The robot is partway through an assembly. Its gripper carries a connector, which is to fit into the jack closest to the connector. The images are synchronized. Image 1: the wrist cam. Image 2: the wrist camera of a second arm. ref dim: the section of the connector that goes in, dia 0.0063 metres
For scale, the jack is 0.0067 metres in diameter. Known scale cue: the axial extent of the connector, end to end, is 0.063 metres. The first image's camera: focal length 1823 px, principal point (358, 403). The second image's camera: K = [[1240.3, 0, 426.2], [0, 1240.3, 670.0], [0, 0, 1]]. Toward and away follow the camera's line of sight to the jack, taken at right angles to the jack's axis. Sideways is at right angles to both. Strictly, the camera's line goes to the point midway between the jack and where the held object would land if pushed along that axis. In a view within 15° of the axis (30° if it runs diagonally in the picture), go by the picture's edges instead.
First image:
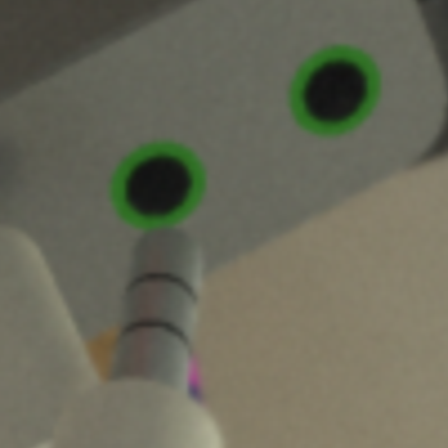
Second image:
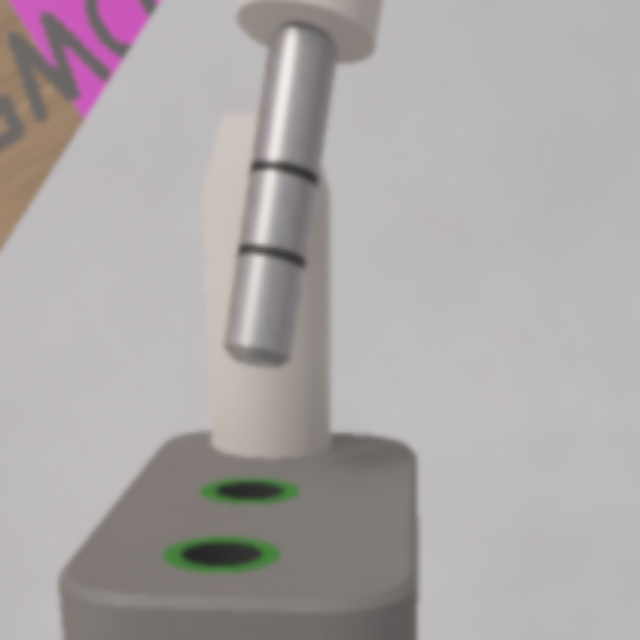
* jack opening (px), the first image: (158, 186)
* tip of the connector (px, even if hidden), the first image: (168, 252)
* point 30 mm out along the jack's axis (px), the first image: (257, 350)
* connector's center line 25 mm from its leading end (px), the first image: (143, 411)
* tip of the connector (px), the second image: (255, 362)
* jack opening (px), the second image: (250, 491)
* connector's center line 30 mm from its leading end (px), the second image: (306, 33)
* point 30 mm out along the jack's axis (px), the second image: (242, 148)
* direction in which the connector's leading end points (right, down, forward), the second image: [-0.16, 0.98, 0.08]
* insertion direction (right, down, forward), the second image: [-0.03, 0.92, 0.40]
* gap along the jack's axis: 11.6 mm
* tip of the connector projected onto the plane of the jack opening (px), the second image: (258, 484)
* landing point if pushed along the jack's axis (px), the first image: (134, 193)
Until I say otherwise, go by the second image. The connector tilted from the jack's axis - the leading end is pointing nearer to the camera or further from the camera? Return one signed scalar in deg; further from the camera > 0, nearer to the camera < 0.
-18.0
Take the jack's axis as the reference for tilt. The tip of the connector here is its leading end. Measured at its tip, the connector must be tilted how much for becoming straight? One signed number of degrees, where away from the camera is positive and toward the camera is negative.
+18.0°
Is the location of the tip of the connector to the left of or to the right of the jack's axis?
right
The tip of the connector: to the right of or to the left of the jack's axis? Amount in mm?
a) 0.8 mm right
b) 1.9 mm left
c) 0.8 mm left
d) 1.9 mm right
a
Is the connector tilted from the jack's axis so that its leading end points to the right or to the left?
left
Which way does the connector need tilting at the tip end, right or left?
Right
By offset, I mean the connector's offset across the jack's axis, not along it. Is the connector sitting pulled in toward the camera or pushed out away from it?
Pushed out away from the camera, 2.2 mm.
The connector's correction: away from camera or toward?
Toward the camera.
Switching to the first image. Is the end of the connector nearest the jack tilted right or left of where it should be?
right
